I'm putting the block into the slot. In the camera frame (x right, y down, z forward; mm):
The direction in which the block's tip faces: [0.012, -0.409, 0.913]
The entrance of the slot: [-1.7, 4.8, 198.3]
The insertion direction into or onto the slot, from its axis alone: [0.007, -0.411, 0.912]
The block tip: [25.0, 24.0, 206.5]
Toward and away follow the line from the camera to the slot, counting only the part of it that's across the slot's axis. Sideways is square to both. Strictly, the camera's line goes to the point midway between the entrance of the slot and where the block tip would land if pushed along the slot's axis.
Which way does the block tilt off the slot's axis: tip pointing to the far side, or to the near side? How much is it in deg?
0°
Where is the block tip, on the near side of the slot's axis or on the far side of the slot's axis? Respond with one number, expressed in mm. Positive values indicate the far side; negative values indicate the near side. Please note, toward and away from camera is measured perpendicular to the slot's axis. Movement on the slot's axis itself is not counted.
24
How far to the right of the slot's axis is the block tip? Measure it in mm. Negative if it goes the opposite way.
24
